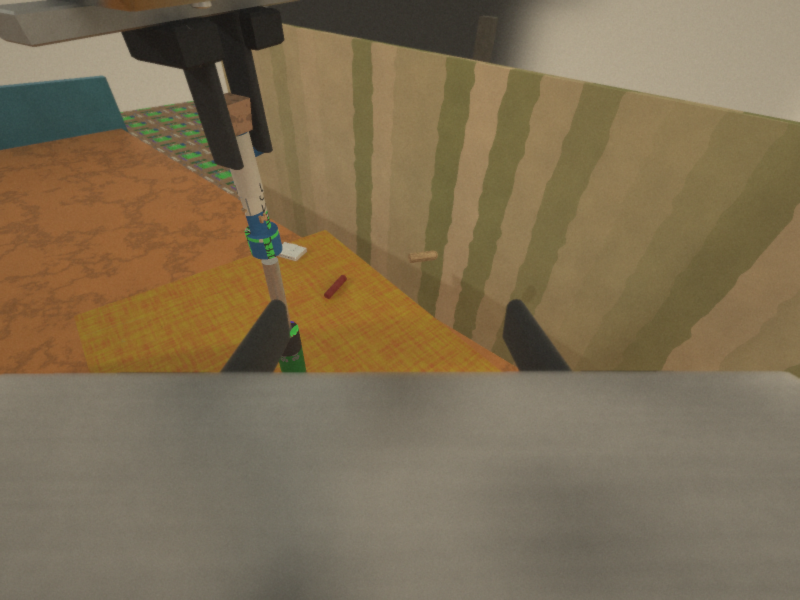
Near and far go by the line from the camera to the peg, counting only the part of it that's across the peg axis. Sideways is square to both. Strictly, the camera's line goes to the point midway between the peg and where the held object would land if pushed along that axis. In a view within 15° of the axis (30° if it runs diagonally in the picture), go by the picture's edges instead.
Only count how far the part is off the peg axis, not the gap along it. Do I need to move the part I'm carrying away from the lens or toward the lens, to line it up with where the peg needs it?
I need to move it away from the lens.

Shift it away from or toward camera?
Away

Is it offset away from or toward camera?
Toward

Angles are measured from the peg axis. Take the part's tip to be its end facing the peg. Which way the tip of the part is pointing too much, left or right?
It points too much to the right.

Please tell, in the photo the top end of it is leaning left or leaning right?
left

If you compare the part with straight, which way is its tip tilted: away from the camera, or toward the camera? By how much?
Away from the camera, 3.3 degrees

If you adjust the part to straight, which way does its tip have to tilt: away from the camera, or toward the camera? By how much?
Toward the camera, 3.3 degrees

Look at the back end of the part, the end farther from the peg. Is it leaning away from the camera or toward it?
Toward it
